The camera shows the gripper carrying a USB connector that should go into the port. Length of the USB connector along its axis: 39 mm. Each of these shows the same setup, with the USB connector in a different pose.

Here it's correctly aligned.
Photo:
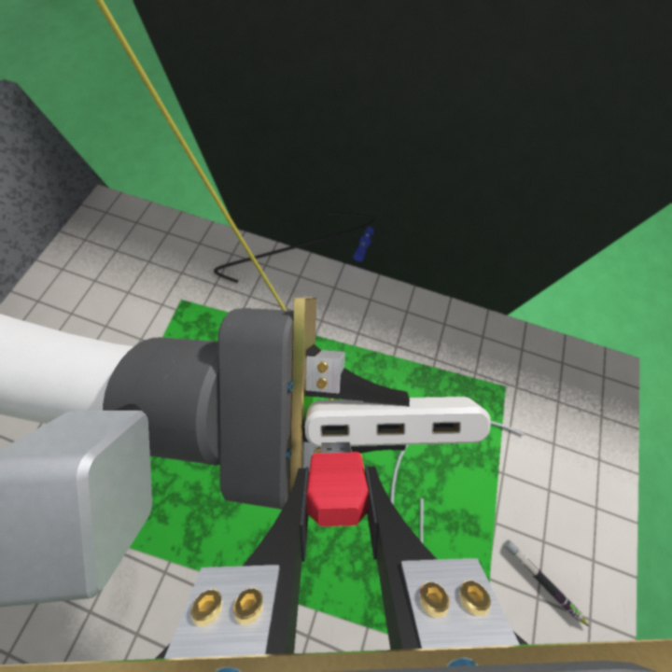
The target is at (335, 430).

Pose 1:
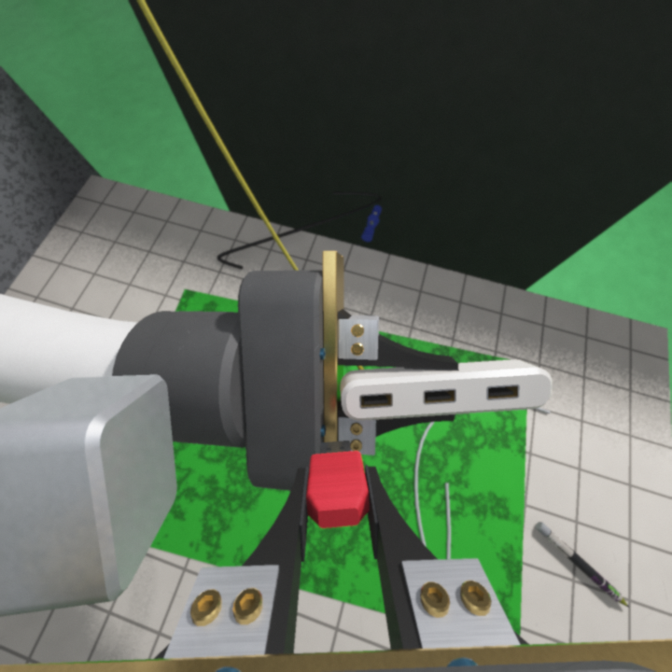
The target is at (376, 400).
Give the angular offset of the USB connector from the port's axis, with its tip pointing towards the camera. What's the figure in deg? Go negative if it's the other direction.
0
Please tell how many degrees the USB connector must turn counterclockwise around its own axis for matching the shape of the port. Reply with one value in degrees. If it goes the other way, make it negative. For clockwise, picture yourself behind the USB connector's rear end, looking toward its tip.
-1
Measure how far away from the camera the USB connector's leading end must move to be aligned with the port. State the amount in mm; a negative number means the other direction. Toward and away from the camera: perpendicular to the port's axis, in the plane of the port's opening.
-15.7

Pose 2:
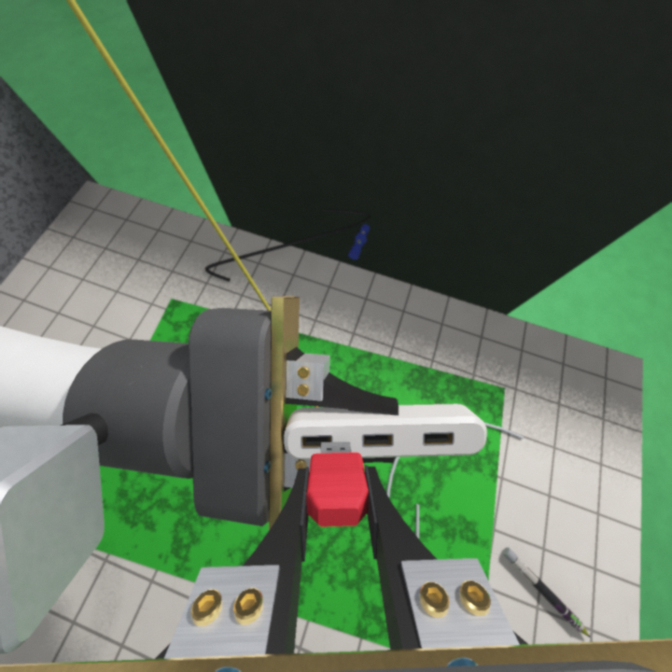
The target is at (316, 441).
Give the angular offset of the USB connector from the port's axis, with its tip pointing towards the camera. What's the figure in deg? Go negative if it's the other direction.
0
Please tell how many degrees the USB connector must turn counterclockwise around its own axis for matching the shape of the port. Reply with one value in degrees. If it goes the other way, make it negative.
0
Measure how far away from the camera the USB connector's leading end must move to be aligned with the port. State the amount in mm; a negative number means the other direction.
-0.3
